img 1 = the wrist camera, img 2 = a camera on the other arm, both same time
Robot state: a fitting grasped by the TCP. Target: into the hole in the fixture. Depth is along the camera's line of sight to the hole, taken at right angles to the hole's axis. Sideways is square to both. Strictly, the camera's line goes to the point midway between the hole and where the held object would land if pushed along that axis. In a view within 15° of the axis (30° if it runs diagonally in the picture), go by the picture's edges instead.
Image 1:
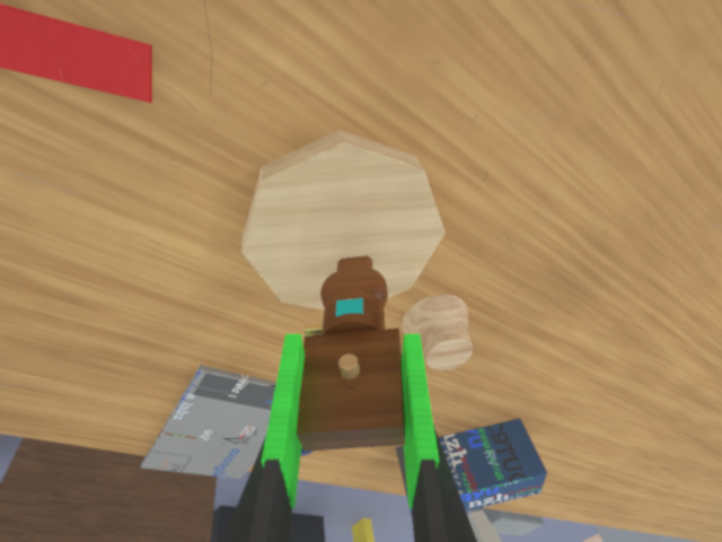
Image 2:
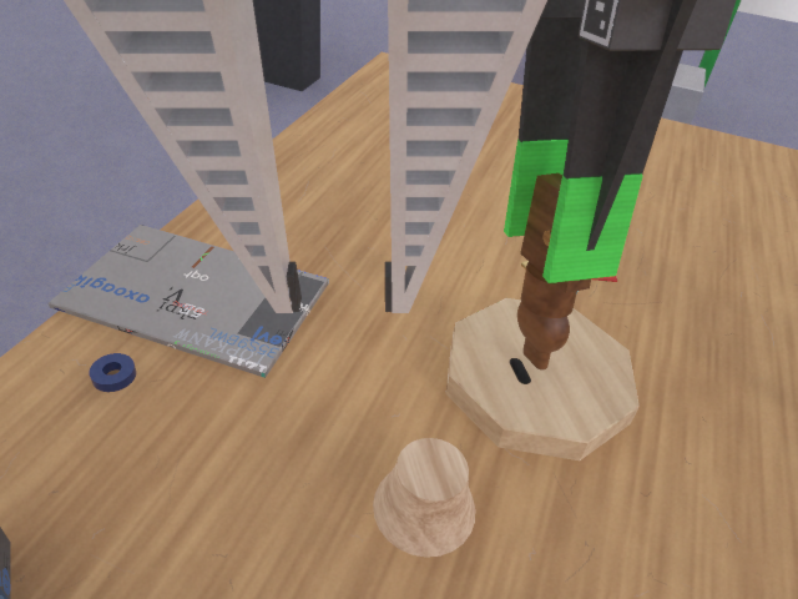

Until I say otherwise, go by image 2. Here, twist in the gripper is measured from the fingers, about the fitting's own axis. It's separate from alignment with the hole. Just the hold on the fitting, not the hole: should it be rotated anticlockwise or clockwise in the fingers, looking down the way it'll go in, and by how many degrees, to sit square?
Clockwise, 8°
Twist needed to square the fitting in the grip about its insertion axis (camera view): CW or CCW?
CW
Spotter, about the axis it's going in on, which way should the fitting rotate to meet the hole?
Clockwise
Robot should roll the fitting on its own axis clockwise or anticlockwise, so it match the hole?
clockwise
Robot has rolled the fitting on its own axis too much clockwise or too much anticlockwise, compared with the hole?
anticlockwise
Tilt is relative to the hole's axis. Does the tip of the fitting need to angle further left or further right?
Further left
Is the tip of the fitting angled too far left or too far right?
Too far right
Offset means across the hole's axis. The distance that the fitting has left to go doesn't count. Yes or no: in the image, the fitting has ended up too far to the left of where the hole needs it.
No
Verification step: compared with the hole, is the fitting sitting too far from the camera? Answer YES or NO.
YES
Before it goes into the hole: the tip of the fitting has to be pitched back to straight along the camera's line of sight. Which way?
Away from the lens
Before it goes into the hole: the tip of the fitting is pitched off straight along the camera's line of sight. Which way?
Toward the lens
